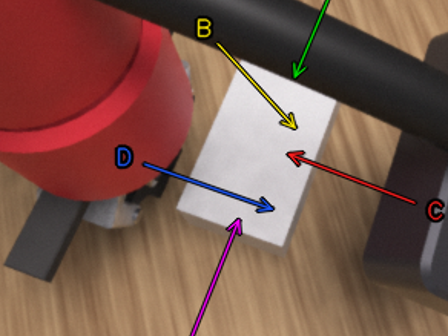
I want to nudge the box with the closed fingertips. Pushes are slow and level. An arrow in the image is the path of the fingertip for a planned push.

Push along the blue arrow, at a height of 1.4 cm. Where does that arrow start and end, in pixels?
From [144, 164] to [271, 208]

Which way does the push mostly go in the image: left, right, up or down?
right

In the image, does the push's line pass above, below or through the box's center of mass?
Below it

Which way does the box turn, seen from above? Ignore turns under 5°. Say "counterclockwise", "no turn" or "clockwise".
counterclockwise
